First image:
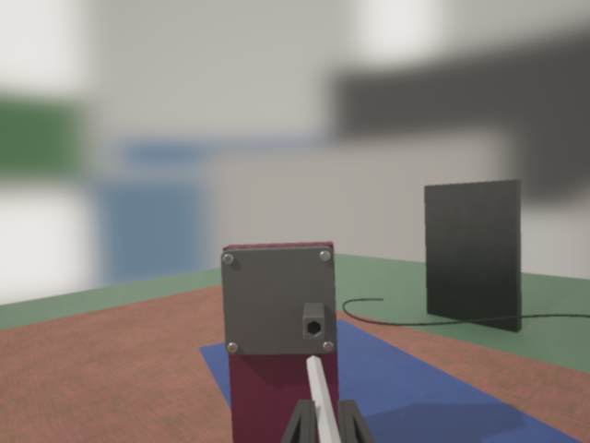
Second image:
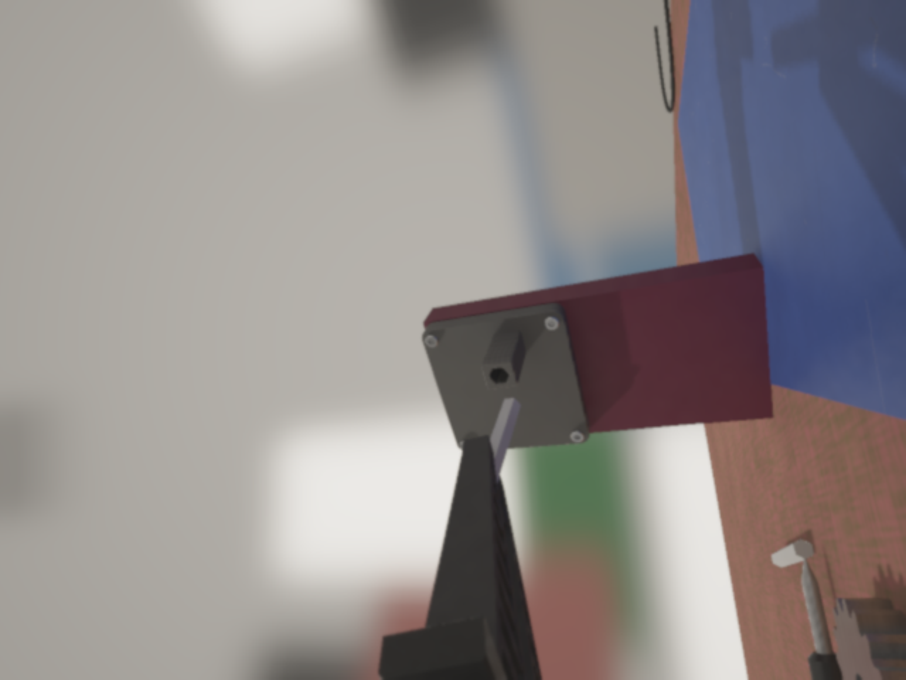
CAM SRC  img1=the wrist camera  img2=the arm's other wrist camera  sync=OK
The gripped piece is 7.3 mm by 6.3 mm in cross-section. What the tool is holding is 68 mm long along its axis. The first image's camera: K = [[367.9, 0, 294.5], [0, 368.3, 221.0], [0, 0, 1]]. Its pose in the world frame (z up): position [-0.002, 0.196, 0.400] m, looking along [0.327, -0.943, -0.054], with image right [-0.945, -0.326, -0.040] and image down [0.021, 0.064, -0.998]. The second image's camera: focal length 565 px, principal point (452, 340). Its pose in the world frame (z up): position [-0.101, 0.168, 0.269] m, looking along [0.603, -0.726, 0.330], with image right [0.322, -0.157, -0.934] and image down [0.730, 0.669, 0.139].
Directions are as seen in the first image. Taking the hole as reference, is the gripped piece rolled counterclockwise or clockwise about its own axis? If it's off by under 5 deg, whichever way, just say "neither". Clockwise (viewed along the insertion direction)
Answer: neither
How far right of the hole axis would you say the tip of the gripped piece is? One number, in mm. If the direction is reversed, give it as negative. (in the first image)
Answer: 0.4
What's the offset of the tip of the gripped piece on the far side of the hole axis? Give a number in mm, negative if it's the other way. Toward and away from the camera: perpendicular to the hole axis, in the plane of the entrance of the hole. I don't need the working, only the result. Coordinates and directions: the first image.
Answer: 8.6
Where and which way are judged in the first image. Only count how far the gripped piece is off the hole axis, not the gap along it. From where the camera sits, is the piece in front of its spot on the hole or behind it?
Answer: behind
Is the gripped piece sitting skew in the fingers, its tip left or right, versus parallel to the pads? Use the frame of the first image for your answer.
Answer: Left
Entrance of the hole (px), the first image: (314, 328)
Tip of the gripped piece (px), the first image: (313, 362)
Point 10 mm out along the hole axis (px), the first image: (313, 335)
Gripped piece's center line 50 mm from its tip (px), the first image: (326, 427)
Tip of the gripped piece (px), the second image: (511, 405)
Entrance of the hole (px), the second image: (499, 376)
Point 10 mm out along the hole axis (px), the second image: (495, 388)
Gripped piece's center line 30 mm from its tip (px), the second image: (497, 448)
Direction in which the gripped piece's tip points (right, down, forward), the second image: [0.24, -0.35, 0.90]
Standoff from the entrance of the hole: 23.5 mm
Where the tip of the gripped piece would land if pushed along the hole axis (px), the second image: (519, 373)
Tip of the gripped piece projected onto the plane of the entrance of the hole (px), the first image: (314, 344)
